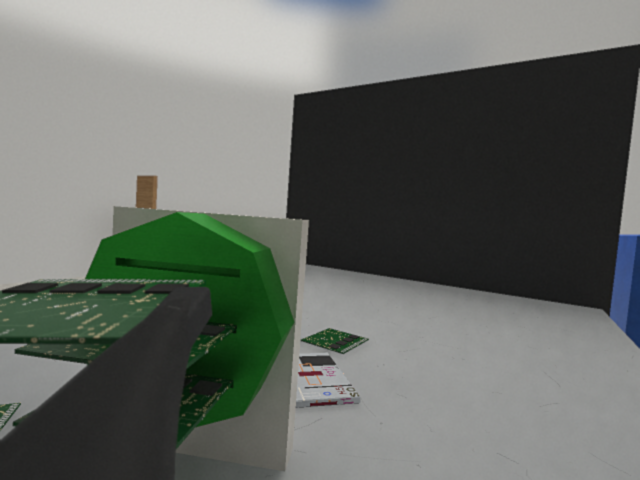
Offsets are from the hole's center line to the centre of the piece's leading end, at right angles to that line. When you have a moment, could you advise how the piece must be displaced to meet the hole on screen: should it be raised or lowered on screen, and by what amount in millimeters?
Raised, 0.9 mm

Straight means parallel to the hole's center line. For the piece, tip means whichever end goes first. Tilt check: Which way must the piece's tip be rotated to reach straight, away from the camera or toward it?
The tip must be rotated 8° toward the camera.

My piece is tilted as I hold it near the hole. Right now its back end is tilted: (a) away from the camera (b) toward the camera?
b

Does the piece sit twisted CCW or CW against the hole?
It sits twisted 3° CCW.

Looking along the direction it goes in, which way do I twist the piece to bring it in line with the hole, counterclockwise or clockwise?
Twist it 3° clockwise.

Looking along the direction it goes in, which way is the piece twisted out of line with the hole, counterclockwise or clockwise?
It's twisted 3° counterclockwise out of line.

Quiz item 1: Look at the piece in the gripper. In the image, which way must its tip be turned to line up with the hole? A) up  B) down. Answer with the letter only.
B

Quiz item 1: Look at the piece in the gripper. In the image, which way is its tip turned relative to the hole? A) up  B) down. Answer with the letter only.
A
